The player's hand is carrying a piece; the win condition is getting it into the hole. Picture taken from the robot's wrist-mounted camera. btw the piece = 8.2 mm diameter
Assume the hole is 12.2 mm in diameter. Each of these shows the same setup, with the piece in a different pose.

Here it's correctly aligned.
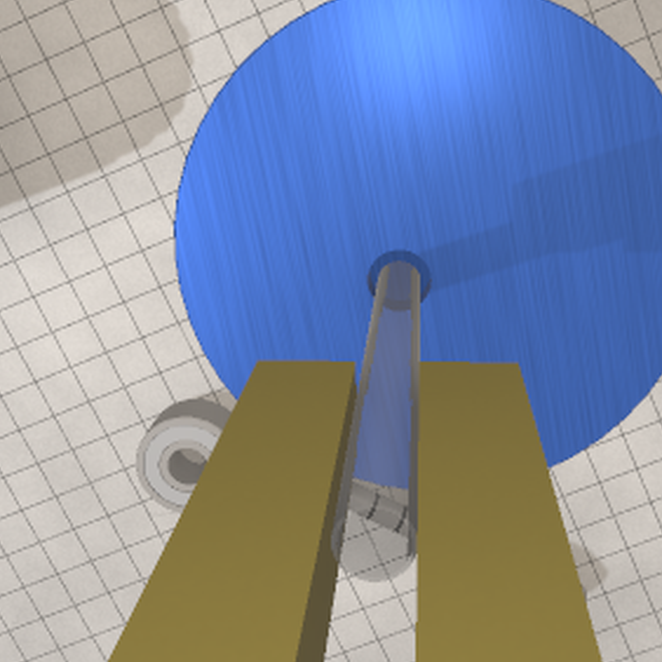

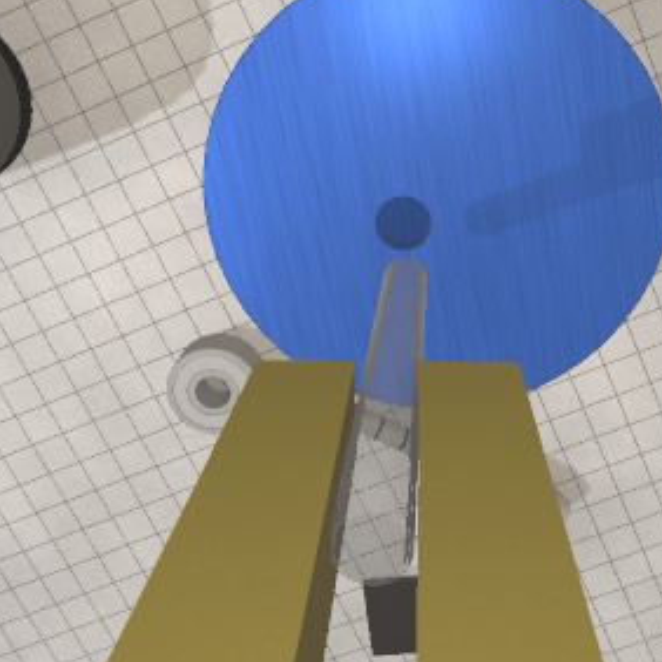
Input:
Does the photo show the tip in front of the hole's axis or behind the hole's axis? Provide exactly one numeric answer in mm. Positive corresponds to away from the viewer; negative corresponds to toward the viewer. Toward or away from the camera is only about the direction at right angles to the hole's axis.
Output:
4.3
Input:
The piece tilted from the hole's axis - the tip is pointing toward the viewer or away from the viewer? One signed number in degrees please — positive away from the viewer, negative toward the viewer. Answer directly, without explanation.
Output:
1.8
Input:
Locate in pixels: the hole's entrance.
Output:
(403, 223)
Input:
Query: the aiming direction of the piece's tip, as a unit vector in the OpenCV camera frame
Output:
[0.04, -0.18, 0.98]

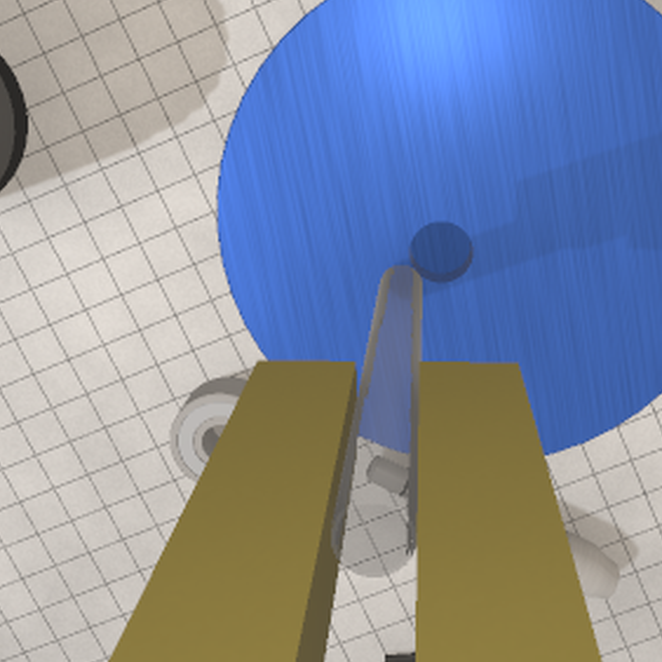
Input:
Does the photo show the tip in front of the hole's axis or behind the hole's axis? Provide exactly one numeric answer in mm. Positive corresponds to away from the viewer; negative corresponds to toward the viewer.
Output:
6.1
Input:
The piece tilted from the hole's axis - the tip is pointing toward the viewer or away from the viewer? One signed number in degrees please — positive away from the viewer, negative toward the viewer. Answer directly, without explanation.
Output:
1.0
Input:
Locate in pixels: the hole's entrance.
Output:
(441, 252)
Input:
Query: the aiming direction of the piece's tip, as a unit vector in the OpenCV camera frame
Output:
[0.02, -0.15, 0.99]
